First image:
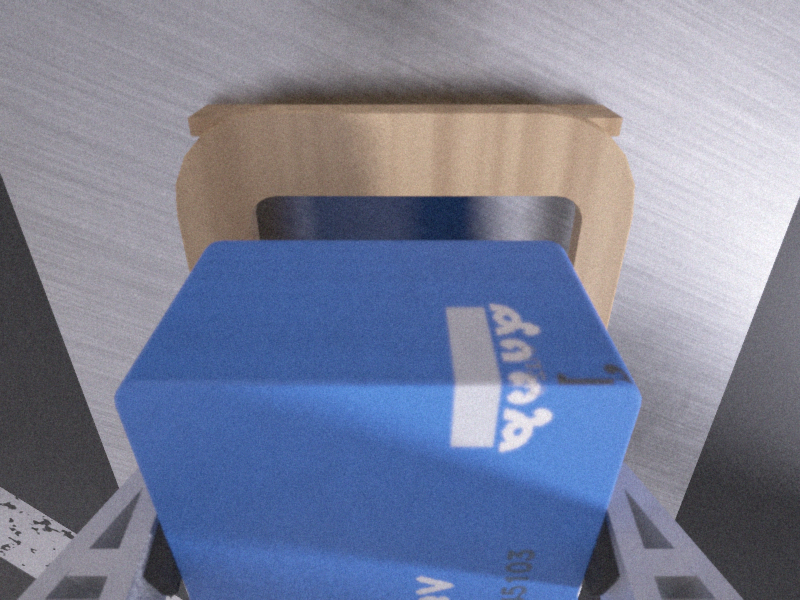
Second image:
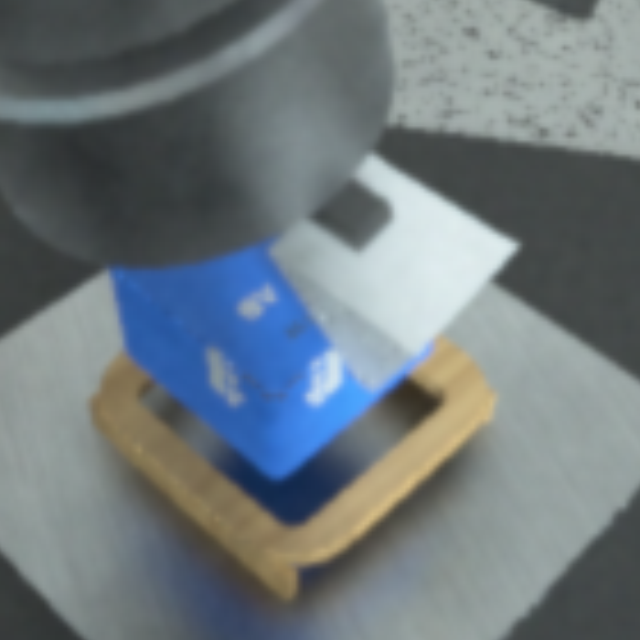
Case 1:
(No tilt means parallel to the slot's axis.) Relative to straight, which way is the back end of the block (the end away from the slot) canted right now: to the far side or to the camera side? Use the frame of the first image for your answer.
Far side
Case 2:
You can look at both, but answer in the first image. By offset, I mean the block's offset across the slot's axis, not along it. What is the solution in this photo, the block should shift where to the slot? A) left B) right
B
